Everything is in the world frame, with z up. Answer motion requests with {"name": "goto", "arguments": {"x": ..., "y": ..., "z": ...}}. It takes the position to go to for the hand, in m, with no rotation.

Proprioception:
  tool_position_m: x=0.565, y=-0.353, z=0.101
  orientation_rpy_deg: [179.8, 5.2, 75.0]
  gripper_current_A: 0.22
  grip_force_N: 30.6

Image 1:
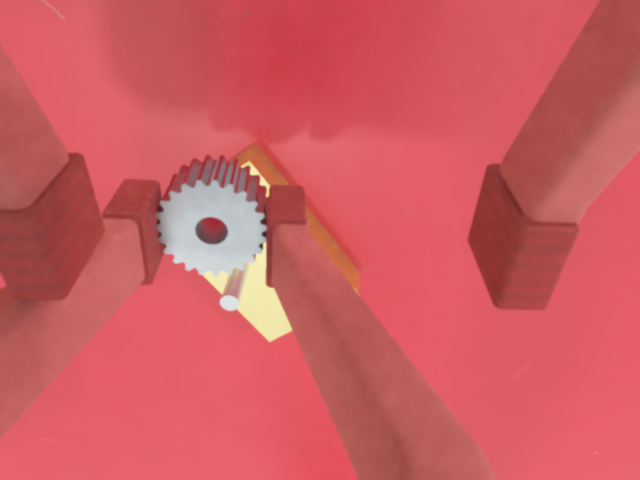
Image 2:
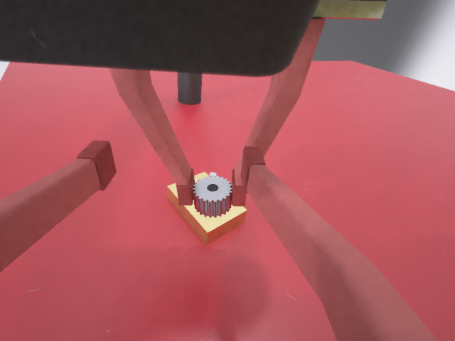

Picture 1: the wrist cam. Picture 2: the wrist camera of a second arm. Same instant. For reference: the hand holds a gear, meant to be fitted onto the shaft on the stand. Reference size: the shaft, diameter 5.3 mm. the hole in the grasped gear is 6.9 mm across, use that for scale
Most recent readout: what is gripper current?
0.22 A
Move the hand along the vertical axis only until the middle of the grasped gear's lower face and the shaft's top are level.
{"name": "goto", "arguments": {"x": 0.565, "y": -0.353, "z": 0.099}}
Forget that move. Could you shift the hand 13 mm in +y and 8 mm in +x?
{"name": "goto", "arguments": {"x": 0.573, "y": -0.340, "z": 0.101}}
